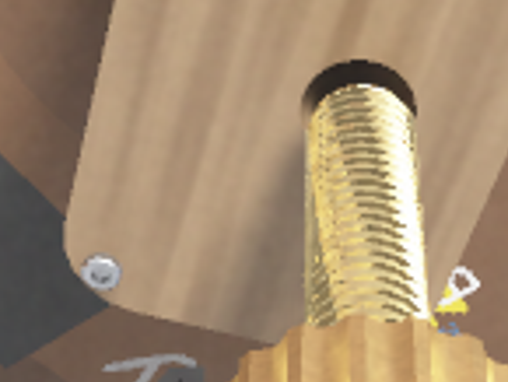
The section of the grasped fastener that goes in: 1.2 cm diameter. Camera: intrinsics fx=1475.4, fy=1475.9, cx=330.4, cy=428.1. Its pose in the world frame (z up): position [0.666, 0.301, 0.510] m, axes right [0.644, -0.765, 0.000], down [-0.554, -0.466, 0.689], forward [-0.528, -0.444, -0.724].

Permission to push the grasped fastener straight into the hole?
Yes. It's lined up and straight, so push it straight in.
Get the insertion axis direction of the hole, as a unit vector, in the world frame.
[0.00, 0.00, -1.00]
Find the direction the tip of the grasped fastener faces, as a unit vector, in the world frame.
[0.00, 0.00, -1.00]
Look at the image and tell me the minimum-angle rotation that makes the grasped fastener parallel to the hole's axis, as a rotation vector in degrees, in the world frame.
[0, 0, 0]
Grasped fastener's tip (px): (361, 129)
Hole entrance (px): (358, 112)
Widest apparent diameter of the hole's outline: 117 px
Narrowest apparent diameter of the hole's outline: 101 px
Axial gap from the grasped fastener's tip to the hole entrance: 4.0 mm
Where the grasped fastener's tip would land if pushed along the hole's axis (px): (360, 110)
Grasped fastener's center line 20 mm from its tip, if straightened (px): (364, 239)
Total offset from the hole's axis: 0.3 mm
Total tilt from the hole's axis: 0°
